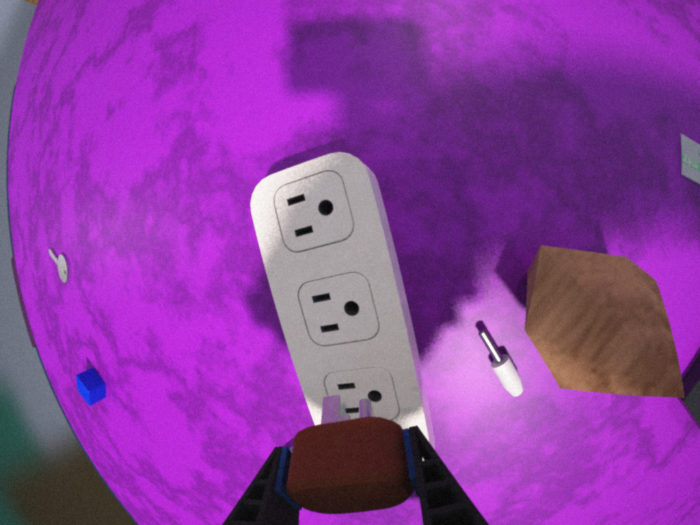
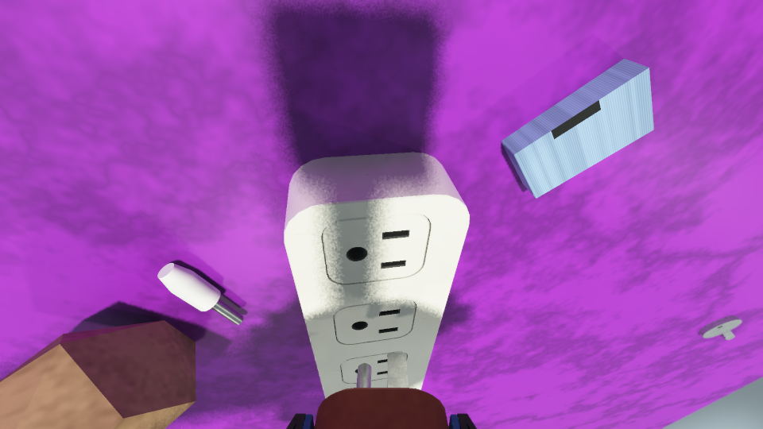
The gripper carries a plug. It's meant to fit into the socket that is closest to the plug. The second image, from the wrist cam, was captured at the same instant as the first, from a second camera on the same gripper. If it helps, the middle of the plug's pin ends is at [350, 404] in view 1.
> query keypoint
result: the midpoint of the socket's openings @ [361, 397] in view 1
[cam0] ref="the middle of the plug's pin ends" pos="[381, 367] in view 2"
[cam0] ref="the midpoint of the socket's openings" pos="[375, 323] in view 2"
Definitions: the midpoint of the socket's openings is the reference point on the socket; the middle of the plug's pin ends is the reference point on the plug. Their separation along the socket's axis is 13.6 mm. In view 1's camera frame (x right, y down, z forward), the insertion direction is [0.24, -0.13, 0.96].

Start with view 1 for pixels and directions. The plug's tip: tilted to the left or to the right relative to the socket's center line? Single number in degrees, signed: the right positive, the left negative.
-18
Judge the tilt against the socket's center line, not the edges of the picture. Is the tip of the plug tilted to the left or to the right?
The tip is tilted to the left.
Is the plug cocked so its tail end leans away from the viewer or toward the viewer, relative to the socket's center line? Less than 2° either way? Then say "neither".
away
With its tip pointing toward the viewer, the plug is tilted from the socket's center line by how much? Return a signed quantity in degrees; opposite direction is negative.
+10
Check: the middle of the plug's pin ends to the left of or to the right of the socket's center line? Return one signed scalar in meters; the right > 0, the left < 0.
-0.003
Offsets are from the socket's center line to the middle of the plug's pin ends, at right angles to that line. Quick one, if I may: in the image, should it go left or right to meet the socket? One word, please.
right
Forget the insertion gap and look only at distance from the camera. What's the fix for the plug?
Move it away from the camera.
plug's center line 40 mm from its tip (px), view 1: [350, 499]
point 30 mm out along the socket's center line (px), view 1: [342, 441]
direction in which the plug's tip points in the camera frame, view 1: [0.00, -0.39, 0.92]
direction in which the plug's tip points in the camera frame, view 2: [0.00, -0.39, 0.92]
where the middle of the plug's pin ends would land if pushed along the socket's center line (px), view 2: [375, 330]
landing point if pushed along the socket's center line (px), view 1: [357, 386]
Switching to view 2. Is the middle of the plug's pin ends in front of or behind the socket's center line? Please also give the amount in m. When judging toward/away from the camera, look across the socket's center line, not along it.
behind, 0.005 m
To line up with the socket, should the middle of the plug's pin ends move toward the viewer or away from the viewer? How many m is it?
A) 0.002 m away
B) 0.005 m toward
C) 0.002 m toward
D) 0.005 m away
B
